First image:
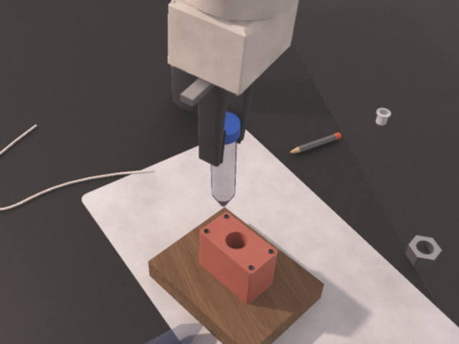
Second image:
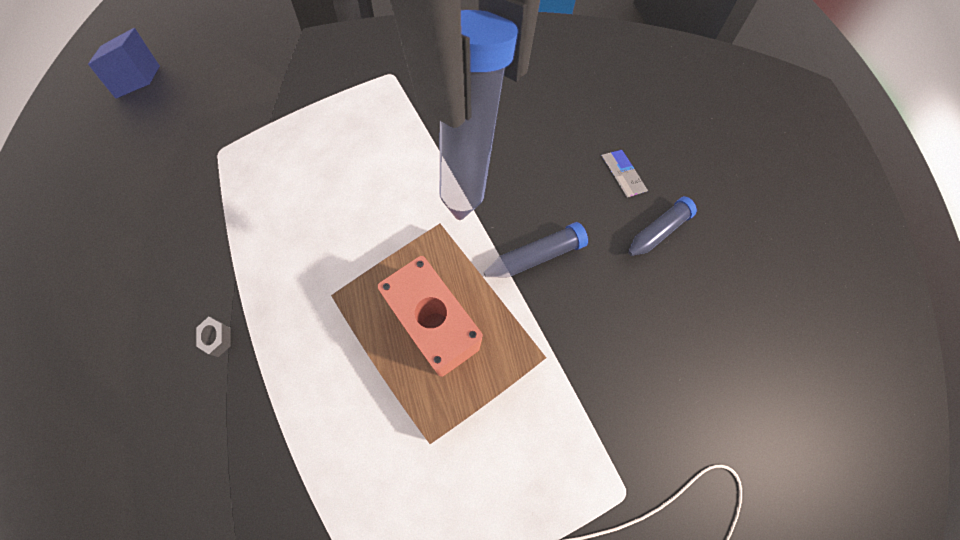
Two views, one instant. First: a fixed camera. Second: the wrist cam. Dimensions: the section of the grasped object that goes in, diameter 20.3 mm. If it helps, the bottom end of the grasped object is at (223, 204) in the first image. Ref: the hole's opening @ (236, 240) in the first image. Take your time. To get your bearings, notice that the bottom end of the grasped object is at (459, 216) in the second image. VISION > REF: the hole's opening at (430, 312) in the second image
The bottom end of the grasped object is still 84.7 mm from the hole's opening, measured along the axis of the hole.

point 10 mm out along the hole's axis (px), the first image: (236, 234)
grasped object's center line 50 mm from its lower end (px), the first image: (223, 167)
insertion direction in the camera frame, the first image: [-0.04, 0.71, 0.70]
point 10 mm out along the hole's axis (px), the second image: (429, 308)
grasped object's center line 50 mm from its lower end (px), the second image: (466, 142)
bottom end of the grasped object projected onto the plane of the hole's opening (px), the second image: (461, 275)
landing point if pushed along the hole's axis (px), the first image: (220, 264)
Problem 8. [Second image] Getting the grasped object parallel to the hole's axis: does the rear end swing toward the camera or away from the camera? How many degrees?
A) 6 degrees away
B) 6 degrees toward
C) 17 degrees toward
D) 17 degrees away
B
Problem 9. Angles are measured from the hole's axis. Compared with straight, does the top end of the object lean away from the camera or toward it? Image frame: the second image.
away
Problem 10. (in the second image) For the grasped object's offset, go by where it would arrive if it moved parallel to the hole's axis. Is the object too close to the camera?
No.
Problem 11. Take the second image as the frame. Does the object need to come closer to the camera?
Yes.
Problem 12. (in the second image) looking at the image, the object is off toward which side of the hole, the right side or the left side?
the right side
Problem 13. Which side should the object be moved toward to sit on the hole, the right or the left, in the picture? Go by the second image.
left
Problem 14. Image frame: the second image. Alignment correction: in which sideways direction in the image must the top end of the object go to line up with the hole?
Left
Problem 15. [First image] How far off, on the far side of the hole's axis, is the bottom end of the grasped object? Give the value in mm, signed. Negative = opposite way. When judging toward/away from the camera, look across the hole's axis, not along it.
-30
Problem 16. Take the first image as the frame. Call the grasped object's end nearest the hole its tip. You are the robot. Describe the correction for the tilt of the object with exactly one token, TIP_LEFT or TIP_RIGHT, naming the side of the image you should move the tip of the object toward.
TIP_LEFT
